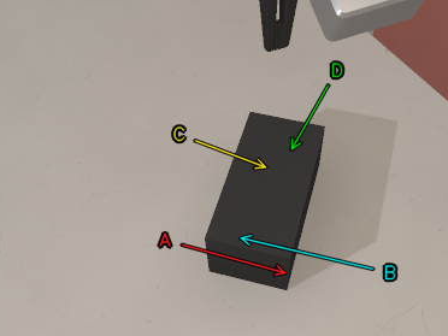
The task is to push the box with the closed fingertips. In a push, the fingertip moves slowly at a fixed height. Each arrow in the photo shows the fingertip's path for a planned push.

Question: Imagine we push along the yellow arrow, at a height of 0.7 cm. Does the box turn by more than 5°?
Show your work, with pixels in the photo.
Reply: The push goes from (195, 140) to (265, 167).
In the photo, it goes mostly right.
The center of mass is at (267, 197). Projected to the push's height, it's at (267, 209).
The push's line passes above the center of mass.
Pushing right, above the center of mass, turns it clockwise.
Answer: Yes.
